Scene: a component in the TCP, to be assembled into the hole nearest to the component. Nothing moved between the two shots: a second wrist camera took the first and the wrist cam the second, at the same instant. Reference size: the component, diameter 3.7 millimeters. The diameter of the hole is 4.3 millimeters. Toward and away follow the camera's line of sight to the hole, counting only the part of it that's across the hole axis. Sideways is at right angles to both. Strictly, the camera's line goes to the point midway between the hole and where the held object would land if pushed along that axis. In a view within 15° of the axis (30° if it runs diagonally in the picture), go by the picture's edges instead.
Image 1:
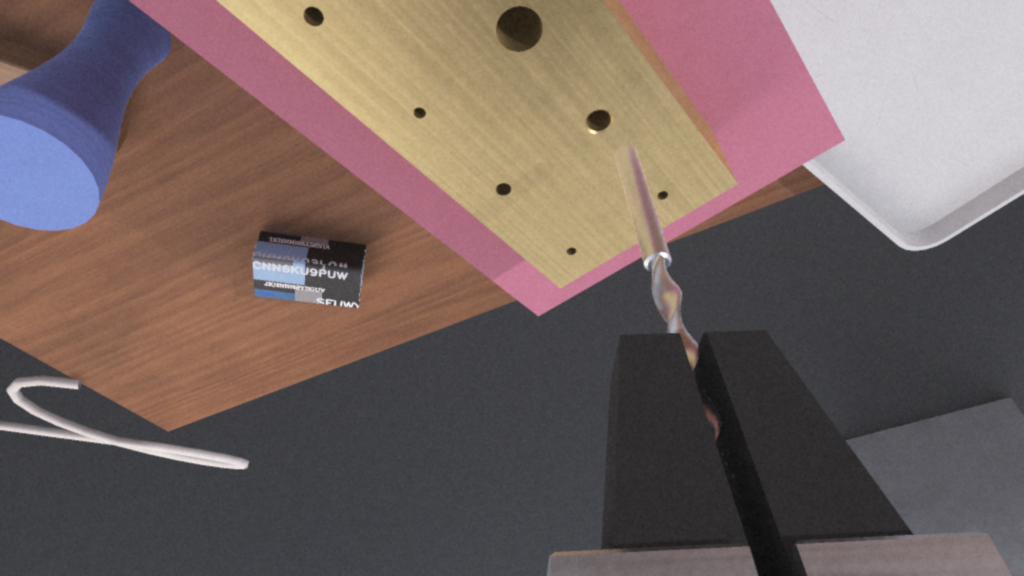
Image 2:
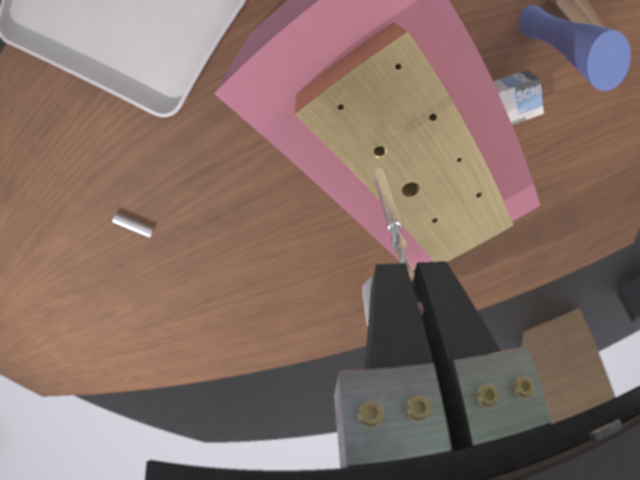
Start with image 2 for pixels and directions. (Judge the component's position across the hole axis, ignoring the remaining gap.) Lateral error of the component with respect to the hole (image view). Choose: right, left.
Left
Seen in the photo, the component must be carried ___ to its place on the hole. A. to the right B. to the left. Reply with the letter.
A
